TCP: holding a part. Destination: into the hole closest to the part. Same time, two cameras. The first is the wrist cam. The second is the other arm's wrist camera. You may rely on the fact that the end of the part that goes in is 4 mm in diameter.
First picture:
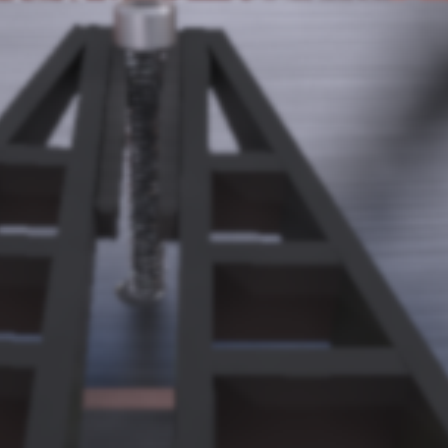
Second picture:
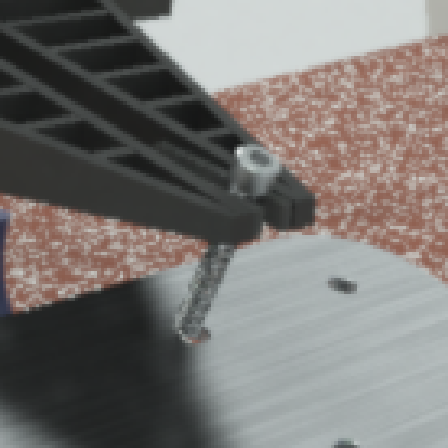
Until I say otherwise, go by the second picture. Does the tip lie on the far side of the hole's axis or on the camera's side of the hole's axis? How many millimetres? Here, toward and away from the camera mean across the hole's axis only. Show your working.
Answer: The second picture: tip at (185, 328), hole at (192, 332)
The first picture: tip at (147, 291), hole at (139, 291)
Let g be the gap along the axis, d the offset away from the second picture's camera, and s the offset to the right in the second picture
s ≈ -1.1 mm
In the second picture it looks 0.4 mm out along the axis: 0.86 g + 0.51 d = 0.4
In the first picture it looks 0.0 mm out along the axis: 0.79 g - 0.41 d + 0.45 s = 0.0
Solving: g = 0.6 mm, d = -0.1 mm
Final answer: 0.1 mm to the camera's side

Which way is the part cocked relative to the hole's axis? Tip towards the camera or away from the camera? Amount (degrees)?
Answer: 8 degrees away

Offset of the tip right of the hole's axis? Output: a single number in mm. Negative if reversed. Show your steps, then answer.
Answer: Tip at (185, 328), hole at (192, 332)
Gap along the axis ≈ 0.5 mm
Pushed straight in, it lands at (185, 331)
Its miss has a component of 7.8 px left
Scale that way ≈ 7.07 px/mm
Offset = 7.8 / 7.07 = 1.1 mm
Final answer: -1.1

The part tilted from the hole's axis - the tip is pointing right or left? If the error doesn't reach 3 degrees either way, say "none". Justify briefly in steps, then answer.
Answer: Tip at (185, 328)
30 mm back along its center line: (258, 162)
If it were straight, that would be at (225, 137)
The difference has a component of 37.0 px right
At about 7.52 px/mm, that's 37.0 / 7.52 = 4.9 mm
Its back end leans asin(4.9 / 30) = 9° that way, so its tip points left
Final answer: left

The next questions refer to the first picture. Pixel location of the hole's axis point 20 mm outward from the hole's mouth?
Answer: (139, 127)

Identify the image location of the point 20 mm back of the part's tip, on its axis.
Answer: (145, 109)

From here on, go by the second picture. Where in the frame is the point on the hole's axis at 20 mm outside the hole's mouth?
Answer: (219, 208)

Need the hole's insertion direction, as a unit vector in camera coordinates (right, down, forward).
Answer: [-0.19, 0.89, 0.42]

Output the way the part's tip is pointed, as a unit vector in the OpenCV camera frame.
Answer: [-0.33, 0.78, 0.54]

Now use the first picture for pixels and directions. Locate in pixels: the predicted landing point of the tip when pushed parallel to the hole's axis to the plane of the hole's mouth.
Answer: (147, 295)
